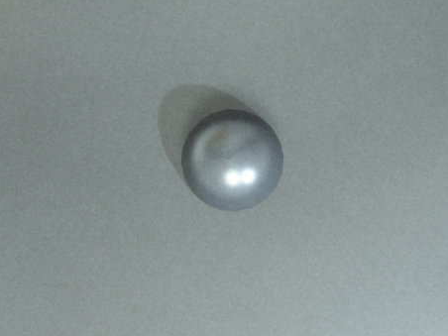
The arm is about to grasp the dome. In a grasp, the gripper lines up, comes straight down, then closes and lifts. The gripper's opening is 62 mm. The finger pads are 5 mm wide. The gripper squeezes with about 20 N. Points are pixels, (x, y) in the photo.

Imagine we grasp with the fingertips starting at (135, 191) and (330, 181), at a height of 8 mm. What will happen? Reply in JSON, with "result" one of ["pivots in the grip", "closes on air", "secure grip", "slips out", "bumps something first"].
{"result": "slips out"}
